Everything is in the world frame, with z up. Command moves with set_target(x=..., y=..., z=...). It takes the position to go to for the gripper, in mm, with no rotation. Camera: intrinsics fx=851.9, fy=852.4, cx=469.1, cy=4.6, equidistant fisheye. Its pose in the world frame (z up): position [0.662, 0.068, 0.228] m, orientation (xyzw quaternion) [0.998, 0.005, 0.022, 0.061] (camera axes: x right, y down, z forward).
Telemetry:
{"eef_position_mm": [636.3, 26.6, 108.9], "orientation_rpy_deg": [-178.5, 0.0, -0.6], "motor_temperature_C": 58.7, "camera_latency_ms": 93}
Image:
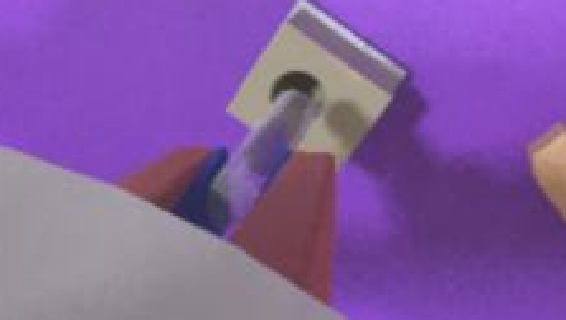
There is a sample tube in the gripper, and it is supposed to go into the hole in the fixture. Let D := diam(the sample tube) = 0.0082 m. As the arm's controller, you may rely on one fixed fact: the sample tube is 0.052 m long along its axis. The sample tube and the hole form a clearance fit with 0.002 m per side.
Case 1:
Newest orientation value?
[-178.5, 0.0, -0.6]
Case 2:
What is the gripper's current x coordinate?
636.3 mm
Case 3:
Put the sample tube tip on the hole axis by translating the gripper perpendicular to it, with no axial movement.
set_target(x=633.1, y=23.1, z=108.9)
